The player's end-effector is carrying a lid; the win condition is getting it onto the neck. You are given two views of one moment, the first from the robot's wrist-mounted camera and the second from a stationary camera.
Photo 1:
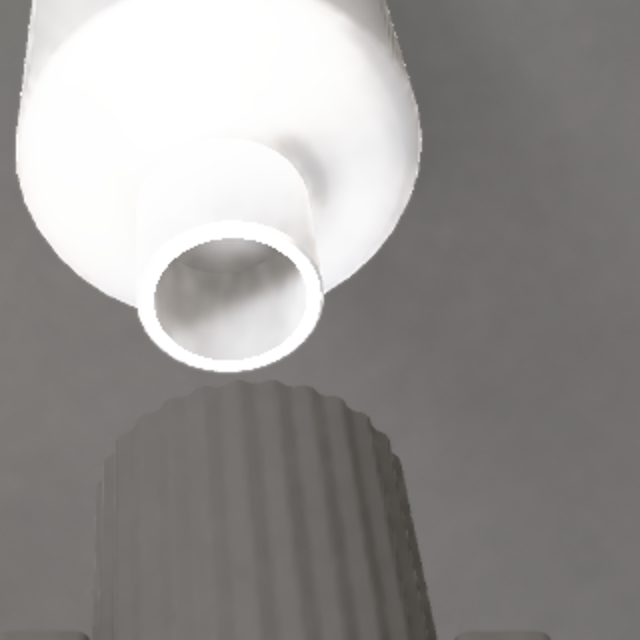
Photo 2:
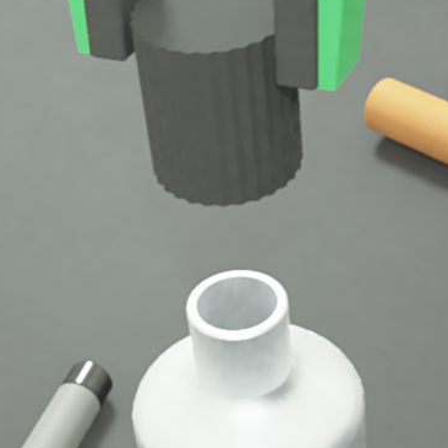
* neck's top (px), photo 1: (230, 300)
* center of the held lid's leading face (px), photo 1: (250, 499)
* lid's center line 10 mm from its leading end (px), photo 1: (257, 581)
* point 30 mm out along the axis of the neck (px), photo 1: (246, 492)
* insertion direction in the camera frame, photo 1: [0.00, -0.51, 0.86]
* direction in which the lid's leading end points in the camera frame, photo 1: [0.00, -0.51, 0.86]
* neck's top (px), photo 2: (236, 302)
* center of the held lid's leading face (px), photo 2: (227, 160)
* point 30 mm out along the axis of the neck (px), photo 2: (223, 185)
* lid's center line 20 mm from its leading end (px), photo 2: (218, 69)
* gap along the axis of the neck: 34 mm
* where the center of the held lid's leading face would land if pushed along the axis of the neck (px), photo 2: (242, 293)
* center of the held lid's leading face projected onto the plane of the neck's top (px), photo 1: (231, 279)
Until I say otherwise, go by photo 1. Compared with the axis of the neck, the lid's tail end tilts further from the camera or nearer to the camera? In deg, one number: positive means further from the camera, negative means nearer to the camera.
0.0
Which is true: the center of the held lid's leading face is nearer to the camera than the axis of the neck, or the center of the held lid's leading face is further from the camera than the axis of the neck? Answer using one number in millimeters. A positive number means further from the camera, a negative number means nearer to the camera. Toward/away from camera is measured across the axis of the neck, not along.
-3
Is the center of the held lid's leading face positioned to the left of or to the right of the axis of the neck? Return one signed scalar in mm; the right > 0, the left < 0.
0
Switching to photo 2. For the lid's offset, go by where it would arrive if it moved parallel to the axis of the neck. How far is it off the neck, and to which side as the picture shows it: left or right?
1 mm to the right
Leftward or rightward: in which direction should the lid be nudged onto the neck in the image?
Leftward
